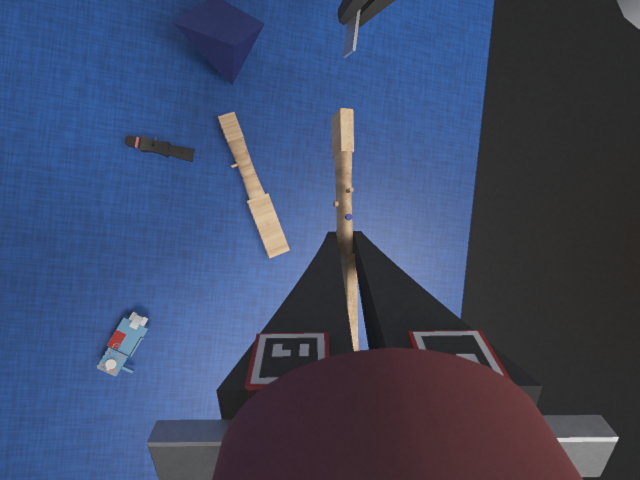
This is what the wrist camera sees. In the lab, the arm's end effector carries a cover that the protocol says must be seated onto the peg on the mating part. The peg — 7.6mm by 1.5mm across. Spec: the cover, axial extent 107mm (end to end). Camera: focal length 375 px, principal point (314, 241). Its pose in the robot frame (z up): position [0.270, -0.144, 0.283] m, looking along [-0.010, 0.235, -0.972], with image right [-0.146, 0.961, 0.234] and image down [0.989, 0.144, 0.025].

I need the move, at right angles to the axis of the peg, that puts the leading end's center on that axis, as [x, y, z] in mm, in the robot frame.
[-0.6, -2.3, 7.4]
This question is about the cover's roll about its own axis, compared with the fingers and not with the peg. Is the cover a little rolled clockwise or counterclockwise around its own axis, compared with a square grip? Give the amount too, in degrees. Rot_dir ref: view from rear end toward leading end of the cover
clockwise, 17°
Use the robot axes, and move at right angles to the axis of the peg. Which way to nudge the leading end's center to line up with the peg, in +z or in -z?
+z
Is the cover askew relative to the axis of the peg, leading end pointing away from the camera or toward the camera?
toward
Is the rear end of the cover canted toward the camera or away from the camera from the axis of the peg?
away
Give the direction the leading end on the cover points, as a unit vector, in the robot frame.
[-0.99, -0.16, -0.04]
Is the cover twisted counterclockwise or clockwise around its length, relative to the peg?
counterclockwise
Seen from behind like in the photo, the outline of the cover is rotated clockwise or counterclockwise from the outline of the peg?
counterclockwise
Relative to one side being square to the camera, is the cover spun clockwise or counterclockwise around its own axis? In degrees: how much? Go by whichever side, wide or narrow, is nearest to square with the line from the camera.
clockwise, 20°
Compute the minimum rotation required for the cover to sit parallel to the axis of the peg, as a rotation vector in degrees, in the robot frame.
[1, -2, -9]
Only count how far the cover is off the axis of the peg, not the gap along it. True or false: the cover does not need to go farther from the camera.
True
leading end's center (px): (342, 113)
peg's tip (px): (348, 54)
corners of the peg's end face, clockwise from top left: (342, 57), (352, 49), (355, 50), (345, 58)
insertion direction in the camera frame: [0.13, -0.99, 0.09]
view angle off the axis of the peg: 58°
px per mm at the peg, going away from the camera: 1.4
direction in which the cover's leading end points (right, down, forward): [-0.02, -1.00, 0.01]
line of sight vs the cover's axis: 71°
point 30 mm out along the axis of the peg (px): (340, 121)
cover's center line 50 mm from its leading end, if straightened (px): (328, 223)
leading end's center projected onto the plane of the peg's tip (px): (348, 64)
